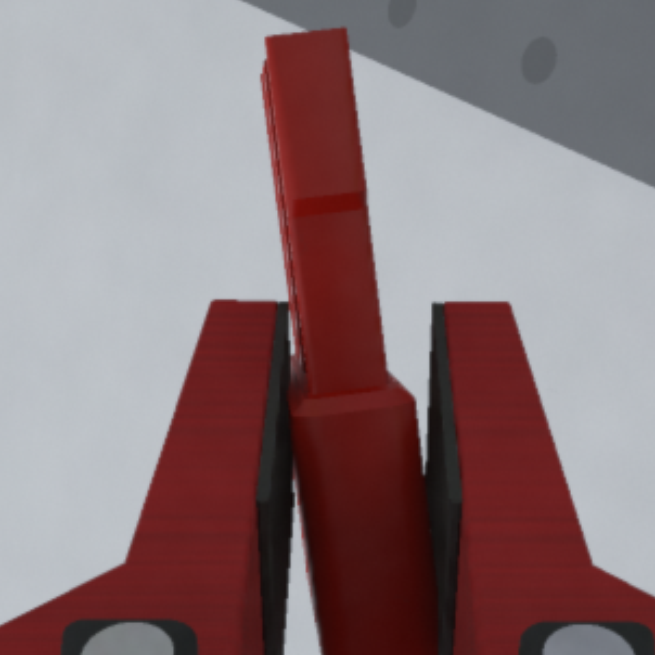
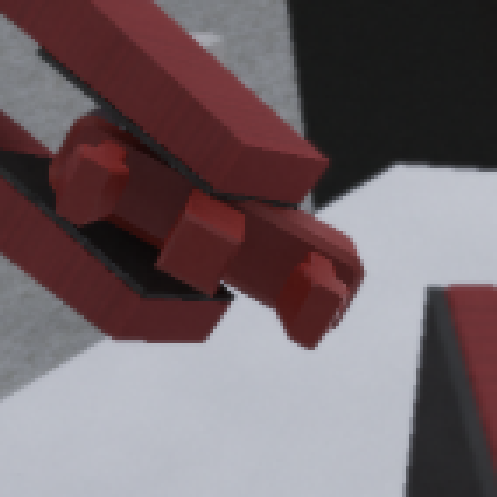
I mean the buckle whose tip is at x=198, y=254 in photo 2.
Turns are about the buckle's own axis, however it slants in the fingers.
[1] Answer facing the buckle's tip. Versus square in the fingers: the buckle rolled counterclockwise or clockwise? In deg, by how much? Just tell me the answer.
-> counterclockwise, 5°
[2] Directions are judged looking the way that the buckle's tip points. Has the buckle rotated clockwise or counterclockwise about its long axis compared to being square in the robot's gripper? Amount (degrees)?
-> clockwise, 5°
